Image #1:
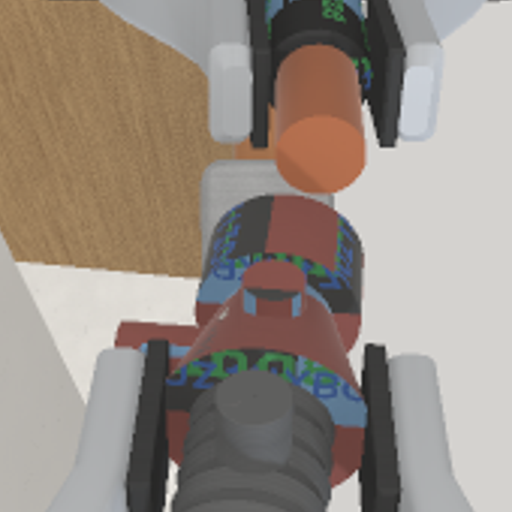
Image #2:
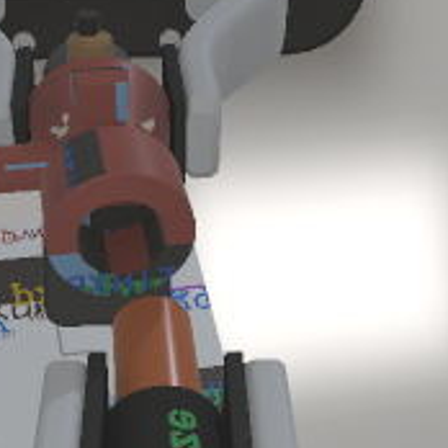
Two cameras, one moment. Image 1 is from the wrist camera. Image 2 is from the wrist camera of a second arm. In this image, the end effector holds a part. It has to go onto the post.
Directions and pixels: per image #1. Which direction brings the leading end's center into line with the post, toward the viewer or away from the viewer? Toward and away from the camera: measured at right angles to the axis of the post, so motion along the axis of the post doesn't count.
toward

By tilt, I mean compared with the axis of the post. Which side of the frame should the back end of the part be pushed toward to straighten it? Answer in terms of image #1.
Right

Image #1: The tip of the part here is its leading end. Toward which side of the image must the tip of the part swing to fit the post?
Left

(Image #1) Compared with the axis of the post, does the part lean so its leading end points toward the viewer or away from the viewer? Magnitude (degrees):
1 degree toward
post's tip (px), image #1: (320, 156)
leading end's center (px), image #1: (286, 256)
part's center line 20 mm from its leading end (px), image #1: (271, 362)
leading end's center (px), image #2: (121, 238)
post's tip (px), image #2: (152, 327)
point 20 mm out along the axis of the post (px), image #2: (144, 247)
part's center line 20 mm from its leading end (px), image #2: (105, 161)
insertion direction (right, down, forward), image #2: [0.10, 0.61, -0.78]
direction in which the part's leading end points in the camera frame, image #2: [0.18, 0.63, -0.75]
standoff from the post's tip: 1 mm
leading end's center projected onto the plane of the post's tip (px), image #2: (122, 243)
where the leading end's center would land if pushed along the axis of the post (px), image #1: (286, 251)
